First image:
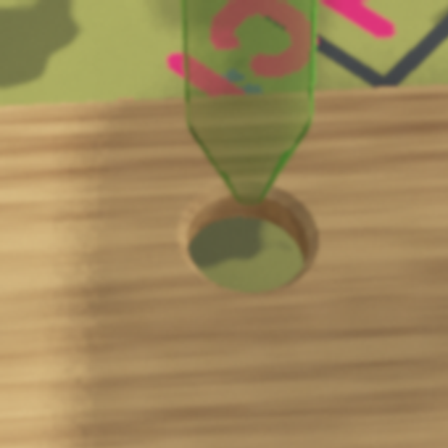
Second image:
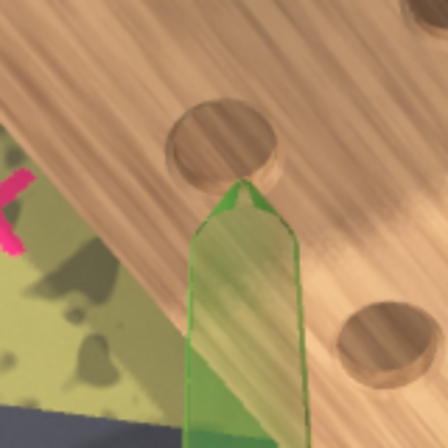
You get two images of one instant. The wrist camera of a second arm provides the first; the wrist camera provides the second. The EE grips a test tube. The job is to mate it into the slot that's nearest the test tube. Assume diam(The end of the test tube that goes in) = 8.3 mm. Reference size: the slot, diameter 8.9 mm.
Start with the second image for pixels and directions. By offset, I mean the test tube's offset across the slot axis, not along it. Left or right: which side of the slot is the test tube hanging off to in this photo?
right

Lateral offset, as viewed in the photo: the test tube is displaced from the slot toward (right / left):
Right

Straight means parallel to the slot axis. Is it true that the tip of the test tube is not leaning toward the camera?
No

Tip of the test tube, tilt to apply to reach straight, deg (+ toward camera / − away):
-7°

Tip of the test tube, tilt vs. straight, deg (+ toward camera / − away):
7°
